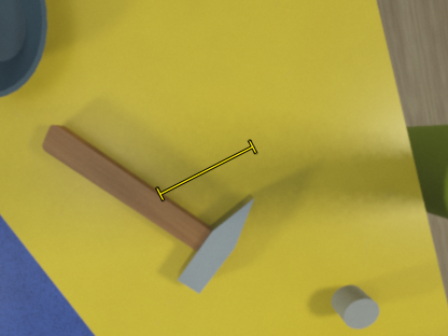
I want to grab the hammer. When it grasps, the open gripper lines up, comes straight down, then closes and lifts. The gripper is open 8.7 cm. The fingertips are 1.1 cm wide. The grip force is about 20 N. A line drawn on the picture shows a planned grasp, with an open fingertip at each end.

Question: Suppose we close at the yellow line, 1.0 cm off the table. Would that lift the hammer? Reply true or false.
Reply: false
